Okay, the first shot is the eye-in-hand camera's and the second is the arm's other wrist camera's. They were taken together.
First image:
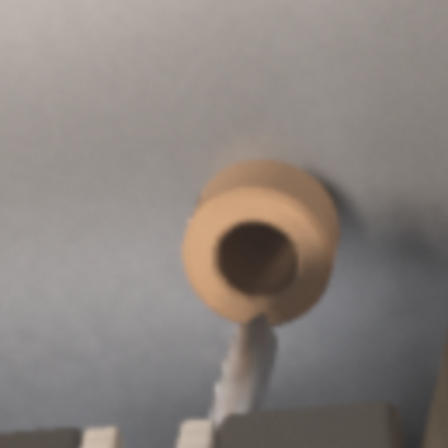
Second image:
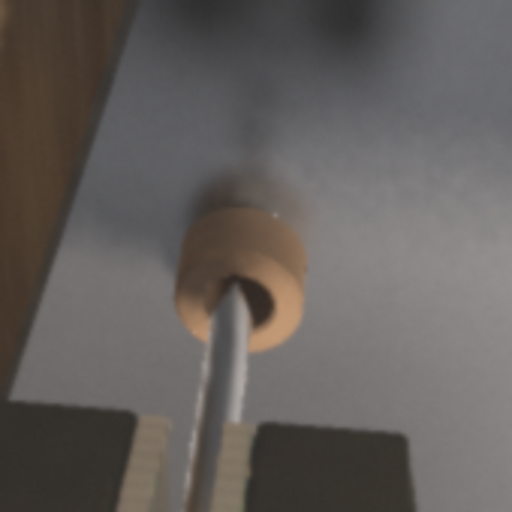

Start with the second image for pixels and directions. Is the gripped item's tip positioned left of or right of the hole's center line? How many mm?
left, 0.4 mm
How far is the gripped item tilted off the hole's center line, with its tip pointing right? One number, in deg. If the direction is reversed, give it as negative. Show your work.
Tip at [236, 284]
20 mm back along its center line: [211, 468]
If it were straight, that would be at [211, 468]
The difference has a component of 0.0 px right
At about 15.49 px/mm, that's 0.0 / 15.49 = 0.0 mm
Its tail end leans asin(0.0 / 20) = 0° that way
=> 0
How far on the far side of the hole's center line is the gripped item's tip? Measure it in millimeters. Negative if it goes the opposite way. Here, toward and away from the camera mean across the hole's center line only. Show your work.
The second image: tip at [236, 284], hole at [238, 305]
The first image: tip at [262, 314], hole at [257, 261]
Let g be the gap along the axis, d the offset away from the second image's camera, and s the offset to the right in the second image
s ≈ -0.4 mm
In the second image it looks -1.5 mm out along the axis: 0.61 g + 0.79 d = -1.5
In the first image it looks 3.2 mm out along the axis: 0.39 g - 0.87 d + 0.31 s = 3.2
Solving: g = 1.6 mm, d = -3.1 mm
=> -3.1
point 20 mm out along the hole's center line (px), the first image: [215, 395]
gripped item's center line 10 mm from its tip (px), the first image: [244, 380]
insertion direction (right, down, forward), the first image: [-0.03, -0.51, 0.86]
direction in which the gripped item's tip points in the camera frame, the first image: [-0.03, -0.51, 0.86]
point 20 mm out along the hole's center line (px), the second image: [214, 486]
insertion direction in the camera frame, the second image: [-0.04, -0.71, 0.70]
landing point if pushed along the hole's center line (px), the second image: [237, 272]
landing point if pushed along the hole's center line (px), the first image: [265, 305]
